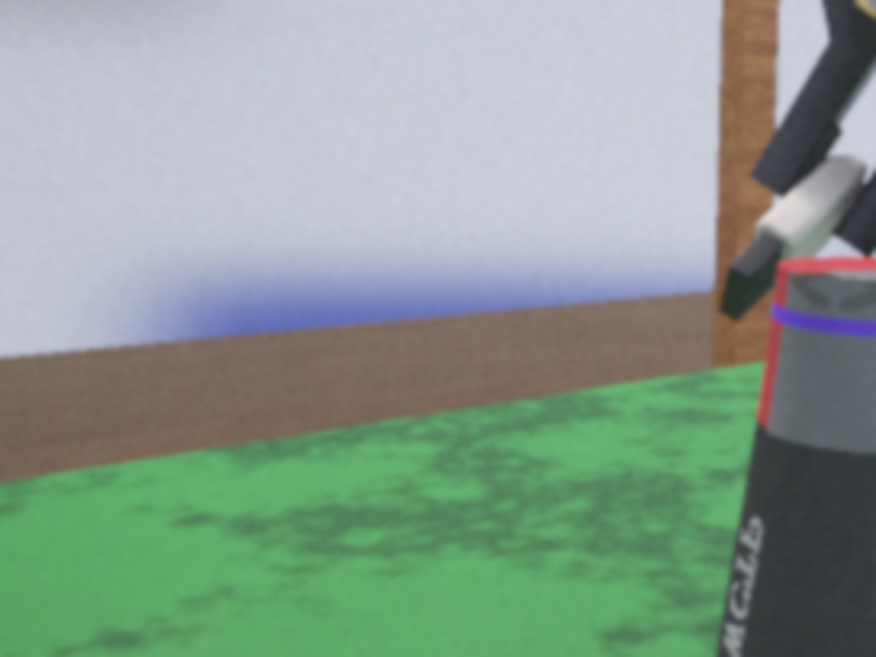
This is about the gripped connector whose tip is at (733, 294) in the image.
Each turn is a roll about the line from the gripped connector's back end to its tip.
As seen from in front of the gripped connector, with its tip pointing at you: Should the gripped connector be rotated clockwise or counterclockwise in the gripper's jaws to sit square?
clockwise
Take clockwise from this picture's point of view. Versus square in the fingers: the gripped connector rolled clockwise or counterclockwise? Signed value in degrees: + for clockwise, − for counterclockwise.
-10
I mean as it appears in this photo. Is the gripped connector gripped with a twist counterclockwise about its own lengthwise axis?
yes
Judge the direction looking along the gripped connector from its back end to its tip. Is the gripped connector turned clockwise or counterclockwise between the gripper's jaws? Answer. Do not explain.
clockwise
